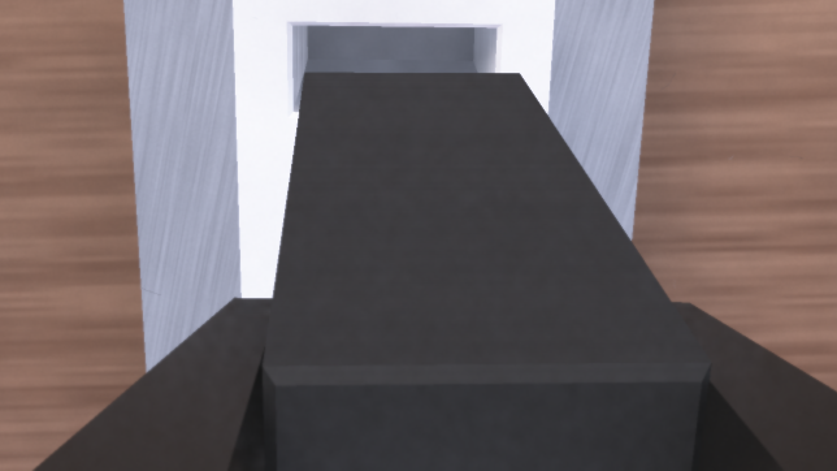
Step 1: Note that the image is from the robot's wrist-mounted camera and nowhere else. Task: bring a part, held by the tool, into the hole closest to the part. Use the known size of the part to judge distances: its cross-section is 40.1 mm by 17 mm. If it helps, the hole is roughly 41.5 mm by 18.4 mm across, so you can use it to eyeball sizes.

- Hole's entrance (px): (394,71)
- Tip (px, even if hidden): (411,114)
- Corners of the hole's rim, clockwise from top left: (291,26), (497,28), (493,115), (292,113)
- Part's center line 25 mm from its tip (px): (421,159)
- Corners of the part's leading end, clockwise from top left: (311,76), (512,77), (508,150), (311,150)
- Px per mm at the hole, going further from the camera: 4.7
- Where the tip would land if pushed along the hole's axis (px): (408,90)
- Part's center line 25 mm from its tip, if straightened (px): (416,160)

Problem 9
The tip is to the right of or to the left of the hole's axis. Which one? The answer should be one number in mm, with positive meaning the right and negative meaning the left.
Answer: 2.7

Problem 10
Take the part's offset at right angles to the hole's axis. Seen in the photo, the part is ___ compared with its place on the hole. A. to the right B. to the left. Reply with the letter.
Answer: A

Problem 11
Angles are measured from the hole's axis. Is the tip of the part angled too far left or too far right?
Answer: Too far left

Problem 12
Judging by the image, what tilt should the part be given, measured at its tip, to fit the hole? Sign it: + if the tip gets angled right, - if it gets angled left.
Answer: 2°

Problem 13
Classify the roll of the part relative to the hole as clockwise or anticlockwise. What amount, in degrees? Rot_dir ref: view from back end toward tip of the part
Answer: 0°

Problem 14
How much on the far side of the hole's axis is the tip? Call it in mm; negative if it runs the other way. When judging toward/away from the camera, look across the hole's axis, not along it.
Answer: 4.2
